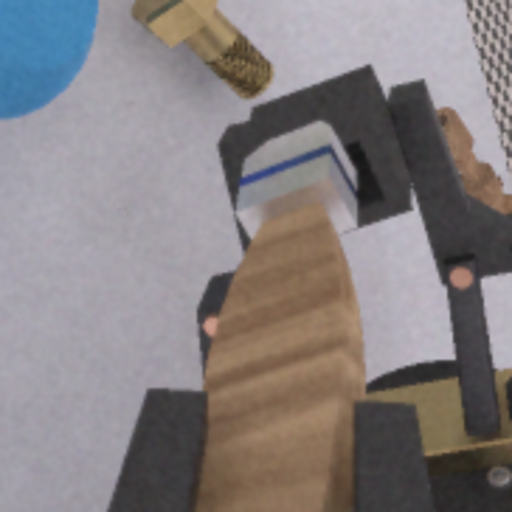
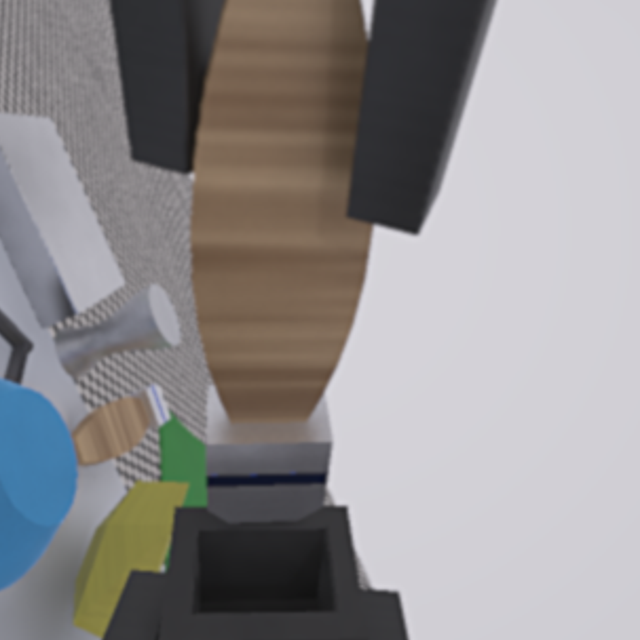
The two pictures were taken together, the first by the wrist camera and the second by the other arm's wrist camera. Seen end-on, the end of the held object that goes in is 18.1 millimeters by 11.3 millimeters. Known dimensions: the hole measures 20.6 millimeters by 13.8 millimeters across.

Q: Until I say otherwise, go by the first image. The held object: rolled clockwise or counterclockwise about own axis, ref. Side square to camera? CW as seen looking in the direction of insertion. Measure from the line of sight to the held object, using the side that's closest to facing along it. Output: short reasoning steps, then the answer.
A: Across its tip, its midline runs from [276, 154] to [327, 134]
Square to the camera, that would run from [273, 142] to [330, 147]
So it's rolled about 30° counterclockwise
Answer: counterclockwise

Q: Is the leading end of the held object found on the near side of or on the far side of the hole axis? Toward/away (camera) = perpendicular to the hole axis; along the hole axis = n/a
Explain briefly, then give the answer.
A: The first image: tip at [302, 144], hole at [324, 187]
The second image: tip at [262, 502], hole at [263, 566]
Let g be the gap along the axis, d the offset away from the first image's camera, and s the offset to the right in the first image
s ≈ -5.5 mm
In the first image it looks -7.4 mm out along the axis: 0.54 g + 0.84 d + 0.02 s = -7.4
In the second image it looks 9.5 mm out along the axis: 0.57 g - 0.73 d - 0.37 s = 9.5
Solving: g = 1.1 mm, d = -9.4 mm
Answer: near side

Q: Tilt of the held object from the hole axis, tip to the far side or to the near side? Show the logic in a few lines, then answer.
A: If it were straight, the held object would be seen about 31° from end-on
It's seen about 35° from end-on
Its rear end leans 35 - 31 = 4° to the far side, so its tip points to the near side
Answer: near side

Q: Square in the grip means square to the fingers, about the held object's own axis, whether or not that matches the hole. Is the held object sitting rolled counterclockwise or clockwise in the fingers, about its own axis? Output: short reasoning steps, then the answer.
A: Across its tip, its midline runs from [276, 154] to [327, 134]
Square in the fingers, that would run from [273, 143] to [330, 146]
So it's rolled about 27° counterclockwise
Answer: counterclockwise

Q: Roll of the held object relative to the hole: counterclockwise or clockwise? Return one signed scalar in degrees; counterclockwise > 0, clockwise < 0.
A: 2
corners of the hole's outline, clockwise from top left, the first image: [263, 174], [358, 141], [385, 199], [291, 231]
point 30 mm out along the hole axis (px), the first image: [313, 289]
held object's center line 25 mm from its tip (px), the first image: [295, 232]
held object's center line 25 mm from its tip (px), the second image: [269, 398]
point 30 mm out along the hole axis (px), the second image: [270, 420]
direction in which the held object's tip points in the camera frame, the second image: [-0.06, 0.84, 0.54]
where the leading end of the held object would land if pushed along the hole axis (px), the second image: [262, 507]
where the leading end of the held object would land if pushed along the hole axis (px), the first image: [302, 141]
